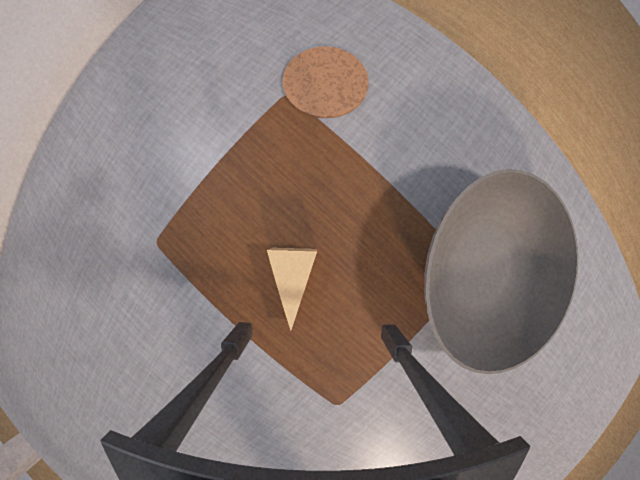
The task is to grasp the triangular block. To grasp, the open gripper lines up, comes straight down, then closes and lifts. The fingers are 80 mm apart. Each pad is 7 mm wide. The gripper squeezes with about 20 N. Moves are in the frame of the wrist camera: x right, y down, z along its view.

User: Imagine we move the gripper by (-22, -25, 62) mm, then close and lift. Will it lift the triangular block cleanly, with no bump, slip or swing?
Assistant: No.

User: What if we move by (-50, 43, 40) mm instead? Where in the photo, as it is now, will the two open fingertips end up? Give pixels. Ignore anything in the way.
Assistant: (208, 359) and (305, 367)

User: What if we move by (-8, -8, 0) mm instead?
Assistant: (239, 317) and (368, 320)
